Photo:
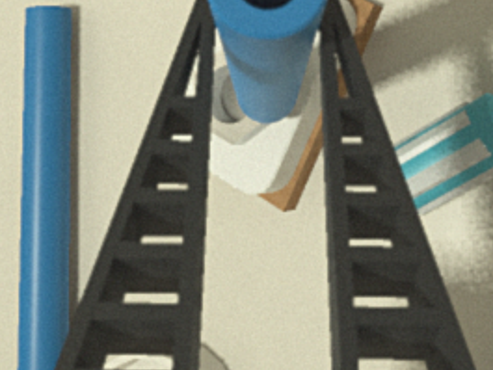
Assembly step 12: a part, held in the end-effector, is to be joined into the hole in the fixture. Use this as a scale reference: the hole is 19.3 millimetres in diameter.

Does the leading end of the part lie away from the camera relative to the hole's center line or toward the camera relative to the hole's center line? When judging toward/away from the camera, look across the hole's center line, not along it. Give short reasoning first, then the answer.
Tip at [266, 93], hole at [229, 93]
Gap along the axis ≈ 6.1 mm
Pushed straight in, it lands at [275, 93]
Its miss has a component of 45.9 px toward the camera
Scale that way ≈ 2.69 px/mm
Offset = 45.9 / 2.69 = 17.1 mm
Final answer: toward
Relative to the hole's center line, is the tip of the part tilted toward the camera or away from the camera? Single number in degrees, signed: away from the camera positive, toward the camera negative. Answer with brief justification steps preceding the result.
Tip at [266, 93]
50 mm back along its center line: [267, 68]
If it were straight, that would be at [176, 85]
The difference has a component of 76.5 px toward the camera
At about 3.31 px/mm, that's 76.5 / 3.31 = 23.1 mm
Its back end leans asin(23.1 / 50) = 28° that way, so its tip points away from the camera
Final answer: +28
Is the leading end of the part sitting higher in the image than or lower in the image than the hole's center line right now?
higher
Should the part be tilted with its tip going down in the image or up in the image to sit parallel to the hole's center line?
up
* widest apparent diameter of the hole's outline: 59 px
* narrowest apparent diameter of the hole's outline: 50 px
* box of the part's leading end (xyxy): [236, 63, 297, 123]
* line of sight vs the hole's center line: 31°
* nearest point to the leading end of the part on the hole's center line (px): [220, 93]
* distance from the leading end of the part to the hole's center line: 17.1 mm
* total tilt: 29°
